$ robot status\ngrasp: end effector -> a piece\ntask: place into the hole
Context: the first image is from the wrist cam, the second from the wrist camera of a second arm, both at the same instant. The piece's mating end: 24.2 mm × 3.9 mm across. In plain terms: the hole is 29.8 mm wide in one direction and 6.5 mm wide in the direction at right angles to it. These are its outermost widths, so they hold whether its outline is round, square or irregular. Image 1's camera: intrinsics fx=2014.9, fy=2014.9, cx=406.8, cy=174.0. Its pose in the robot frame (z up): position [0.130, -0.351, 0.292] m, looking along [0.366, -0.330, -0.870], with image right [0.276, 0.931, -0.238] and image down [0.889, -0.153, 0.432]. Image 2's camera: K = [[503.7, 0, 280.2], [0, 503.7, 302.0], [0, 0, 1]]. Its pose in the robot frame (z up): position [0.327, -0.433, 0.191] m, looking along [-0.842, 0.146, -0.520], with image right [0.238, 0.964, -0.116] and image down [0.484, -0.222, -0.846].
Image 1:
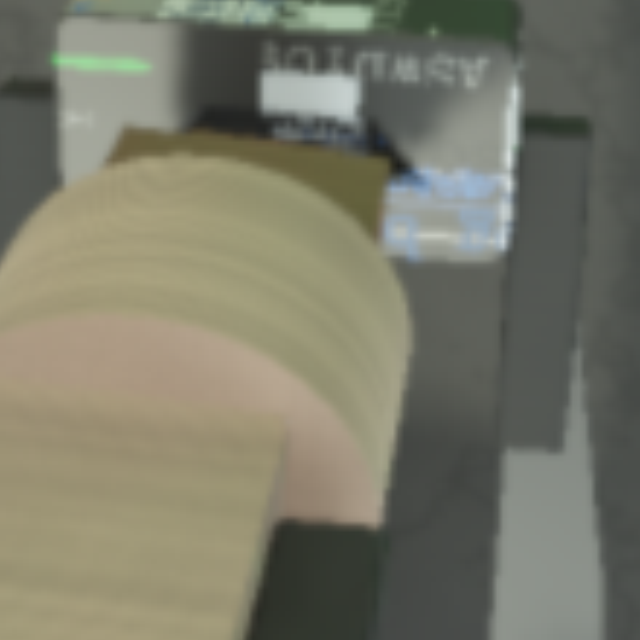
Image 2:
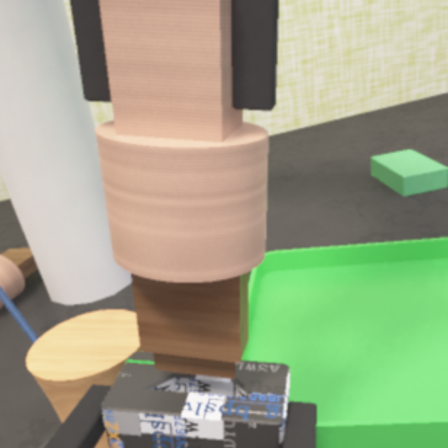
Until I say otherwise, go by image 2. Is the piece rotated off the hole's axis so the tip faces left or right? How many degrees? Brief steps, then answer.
Tip at (196, 370)
50 mm back along its center line: (187, 208)
If it were straight, that would be at (187, 208)
The difference has a component of 0.0 px left
At about 4.14 px/mm, that's 0.0 / 4.14 = 0.0 mm
Its back end leans asin(0.0 / 50) = 0° that way
=> 0°

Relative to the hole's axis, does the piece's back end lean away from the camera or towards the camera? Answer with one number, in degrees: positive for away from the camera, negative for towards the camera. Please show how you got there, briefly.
If it were straight, the piece would be seen about 52° from end-on
It's seen about 52° from end-on
Its back end leans 52 - 52 = 0°
=> 0

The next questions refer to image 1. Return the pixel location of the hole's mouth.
(286, 144)

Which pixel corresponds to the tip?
(266, 154)

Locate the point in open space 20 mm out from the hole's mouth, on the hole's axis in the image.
(259, 221)

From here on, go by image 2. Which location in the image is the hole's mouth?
(202, 384)

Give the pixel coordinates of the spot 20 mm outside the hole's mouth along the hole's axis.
(199, 328)

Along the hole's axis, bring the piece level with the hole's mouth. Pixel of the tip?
(197, 382)

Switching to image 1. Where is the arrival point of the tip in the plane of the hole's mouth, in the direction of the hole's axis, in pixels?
(272, 138)
